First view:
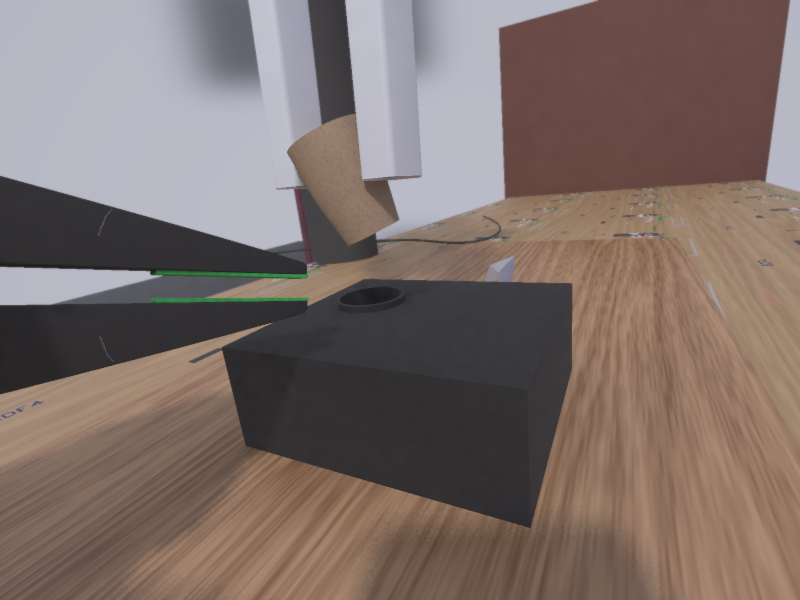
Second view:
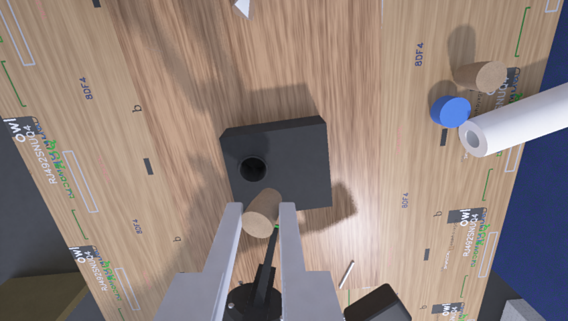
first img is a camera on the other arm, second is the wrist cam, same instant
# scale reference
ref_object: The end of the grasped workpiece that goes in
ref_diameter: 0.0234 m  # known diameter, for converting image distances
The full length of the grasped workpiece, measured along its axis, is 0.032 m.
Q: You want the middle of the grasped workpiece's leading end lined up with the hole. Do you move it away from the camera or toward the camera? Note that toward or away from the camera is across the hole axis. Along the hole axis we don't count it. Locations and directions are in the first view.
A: away

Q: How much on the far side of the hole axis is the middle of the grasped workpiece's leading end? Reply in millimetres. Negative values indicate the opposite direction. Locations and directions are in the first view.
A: -20

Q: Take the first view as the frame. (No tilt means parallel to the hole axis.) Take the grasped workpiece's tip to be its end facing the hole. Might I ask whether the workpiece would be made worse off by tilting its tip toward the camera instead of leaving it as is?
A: Yes

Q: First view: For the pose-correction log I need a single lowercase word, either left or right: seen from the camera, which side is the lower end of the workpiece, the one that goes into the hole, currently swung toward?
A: right

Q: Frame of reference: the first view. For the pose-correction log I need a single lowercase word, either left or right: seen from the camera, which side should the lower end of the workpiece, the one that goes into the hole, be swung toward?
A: left

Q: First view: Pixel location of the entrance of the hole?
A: x=370, y=295

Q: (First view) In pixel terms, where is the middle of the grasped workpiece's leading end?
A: x=373, y=232

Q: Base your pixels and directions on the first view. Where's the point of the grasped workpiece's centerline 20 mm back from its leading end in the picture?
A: x=343, y=173

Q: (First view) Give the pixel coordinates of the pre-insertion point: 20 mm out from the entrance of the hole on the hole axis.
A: x=363, y=243

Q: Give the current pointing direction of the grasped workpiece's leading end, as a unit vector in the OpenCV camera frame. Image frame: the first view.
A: [0.44, 0.87, 0.21]

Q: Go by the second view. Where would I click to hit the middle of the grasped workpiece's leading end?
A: x=271, y=197

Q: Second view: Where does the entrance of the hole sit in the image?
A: x=253, y=170

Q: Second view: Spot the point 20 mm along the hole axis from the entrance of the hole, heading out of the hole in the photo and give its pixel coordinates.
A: x=251, y=179

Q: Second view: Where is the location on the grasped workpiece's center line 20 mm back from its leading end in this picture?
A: x=262, y=213

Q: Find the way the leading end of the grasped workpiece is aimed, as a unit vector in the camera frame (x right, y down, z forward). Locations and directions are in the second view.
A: [0.29, -0.49, 0.82]

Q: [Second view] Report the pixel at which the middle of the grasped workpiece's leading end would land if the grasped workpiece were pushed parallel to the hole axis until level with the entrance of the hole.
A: x=271, y=182

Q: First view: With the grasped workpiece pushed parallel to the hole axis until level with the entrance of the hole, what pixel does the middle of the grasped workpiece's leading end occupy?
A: x=383, y=310

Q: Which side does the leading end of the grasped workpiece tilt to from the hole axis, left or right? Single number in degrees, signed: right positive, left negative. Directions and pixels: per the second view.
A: +16.8

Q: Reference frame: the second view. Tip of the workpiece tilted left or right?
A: Right

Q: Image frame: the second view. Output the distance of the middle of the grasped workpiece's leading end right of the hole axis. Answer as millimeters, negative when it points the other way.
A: +18

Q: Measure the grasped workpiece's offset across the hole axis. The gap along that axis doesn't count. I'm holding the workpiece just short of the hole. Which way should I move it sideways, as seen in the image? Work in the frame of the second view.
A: Left.
